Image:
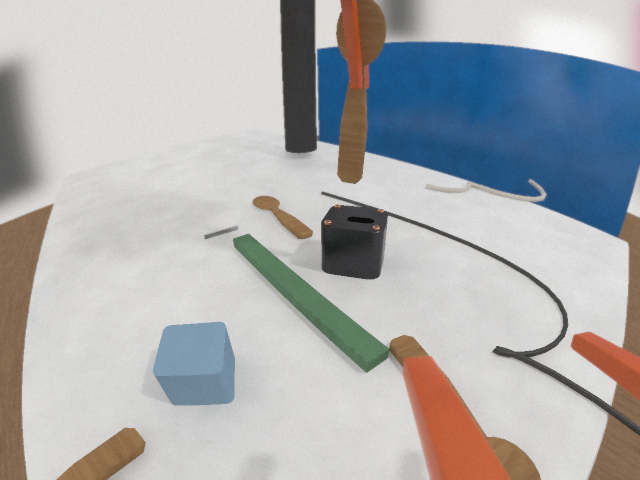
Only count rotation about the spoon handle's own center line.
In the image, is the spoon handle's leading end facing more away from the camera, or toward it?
Away

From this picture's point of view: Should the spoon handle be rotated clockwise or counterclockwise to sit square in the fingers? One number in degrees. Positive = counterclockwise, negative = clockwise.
-11
